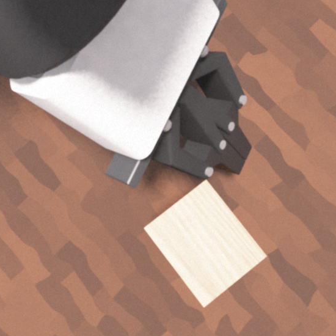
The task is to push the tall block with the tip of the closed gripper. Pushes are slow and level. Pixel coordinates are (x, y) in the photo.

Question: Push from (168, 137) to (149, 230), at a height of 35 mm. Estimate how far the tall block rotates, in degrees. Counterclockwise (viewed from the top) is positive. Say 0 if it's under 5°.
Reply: 23
